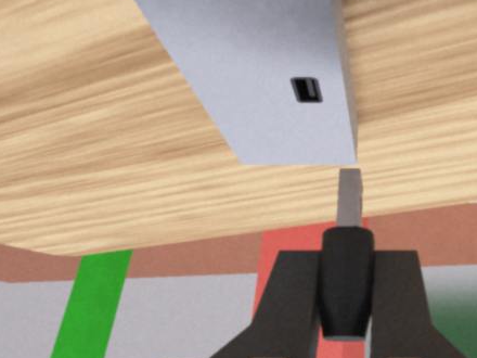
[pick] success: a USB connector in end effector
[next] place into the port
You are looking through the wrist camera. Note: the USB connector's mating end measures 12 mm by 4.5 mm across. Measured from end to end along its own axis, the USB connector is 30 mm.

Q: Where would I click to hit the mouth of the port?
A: [307, 90]

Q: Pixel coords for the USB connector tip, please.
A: [351, 177]

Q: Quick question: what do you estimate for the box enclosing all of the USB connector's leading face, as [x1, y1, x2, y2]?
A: [339, 167, 363, 186]

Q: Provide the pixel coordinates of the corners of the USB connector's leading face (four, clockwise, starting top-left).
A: [339, 167], [360, 167], [363, 186], [343, 186]

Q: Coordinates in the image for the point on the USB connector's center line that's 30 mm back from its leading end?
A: [344, 336]

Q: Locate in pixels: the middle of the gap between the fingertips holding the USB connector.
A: [349, 271]

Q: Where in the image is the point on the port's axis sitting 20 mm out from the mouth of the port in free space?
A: [299, 163]

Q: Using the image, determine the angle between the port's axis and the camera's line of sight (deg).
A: 63°

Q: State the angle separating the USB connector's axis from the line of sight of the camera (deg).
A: 71°

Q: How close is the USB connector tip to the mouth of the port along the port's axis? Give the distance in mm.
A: 27 mm

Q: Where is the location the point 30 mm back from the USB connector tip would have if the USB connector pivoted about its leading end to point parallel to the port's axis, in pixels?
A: [344, 336]

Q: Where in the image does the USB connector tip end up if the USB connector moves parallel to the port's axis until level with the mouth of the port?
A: [356, 68]

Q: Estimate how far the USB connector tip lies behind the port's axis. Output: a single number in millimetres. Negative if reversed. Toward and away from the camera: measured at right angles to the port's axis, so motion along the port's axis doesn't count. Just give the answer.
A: -14

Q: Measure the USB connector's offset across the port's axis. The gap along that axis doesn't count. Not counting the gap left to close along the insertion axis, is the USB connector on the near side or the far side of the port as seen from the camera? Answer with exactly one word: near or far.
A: near

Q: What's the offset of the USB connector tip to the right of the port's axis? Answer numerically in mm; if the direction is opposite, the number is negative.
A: +12

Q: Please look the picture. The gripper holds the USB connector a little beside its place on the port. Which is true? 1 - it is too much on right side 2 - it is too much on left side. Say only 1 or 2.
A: 1

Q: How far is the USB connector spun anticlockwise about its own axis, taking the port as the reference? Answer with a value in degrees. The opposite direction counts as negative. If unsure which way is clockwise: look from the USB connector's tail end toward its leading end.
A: 0

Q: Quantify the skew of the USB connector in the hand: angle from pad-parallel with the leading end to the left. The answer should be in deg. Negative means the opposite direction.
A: 0
